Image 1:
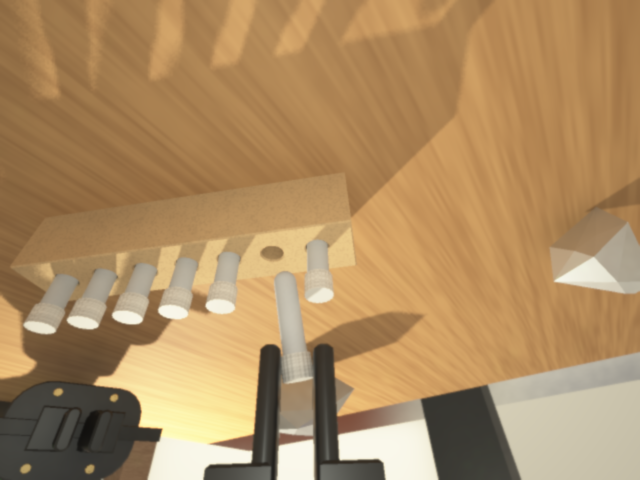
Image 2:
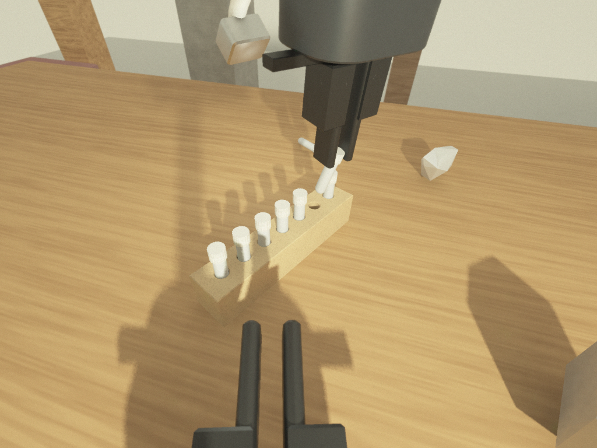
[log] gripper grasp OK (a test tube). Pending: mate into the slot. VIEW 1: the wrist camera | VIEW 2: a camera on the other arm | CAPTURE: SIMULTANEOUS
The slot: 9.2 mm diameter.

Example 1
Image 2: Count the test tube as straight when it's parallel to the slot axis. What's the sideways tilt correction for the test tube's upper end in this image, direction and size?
Left, 15°
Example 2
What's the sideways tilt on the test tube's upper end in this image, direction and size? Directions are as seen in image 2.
Right, 15°
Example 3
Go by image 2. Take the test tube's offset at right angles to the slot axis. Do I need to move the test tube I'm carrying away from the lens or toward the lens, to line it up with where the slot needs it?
I need to move it toward the lens.
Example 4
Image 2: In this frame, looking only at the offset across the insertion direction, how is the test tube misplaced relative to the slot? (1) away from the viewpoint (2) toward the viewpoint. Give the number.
1
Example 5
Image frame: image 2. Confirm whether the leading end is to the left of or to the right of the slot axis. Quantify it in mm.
2.7 mm right
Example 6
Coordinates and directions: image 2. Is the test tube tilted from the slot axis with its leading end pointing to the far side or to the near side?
Far side
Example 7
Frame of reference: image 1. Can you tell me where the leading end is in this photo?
[283, 272]
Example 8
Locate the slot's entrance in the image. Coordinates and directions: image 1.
[272, 254]
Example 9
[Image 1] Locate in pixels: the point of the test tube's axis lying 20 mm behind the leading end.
[290, 322]
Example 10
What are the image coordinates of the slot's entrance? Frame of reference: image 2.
[314, 205]
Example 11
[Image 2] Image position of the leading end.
[318, 192]
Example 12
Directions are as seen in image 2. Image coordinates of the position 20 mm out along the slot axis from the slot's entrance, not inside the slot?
[316, 184]
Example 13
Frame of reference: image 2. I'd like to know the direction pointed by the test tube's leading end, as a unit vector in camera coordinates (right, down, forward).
[-0.27, 0.65, 0.71]
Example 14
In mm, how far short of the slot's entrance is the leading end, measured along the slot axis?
10.1 mm
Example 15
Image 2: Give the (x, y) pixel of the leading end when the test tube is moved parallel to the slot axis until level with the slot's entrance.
[317, 202]
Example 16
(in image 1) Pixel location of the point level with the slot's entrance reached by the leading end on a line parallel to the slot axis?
[284, 251]
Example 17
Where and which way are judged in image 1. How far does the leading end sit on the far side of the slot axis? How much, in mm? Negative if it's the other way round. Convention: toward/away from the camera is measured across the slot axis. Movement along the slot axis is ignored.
-1.8
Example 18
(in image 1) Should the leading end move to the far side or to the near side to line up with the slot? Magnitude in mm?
1.8 mm to the far side
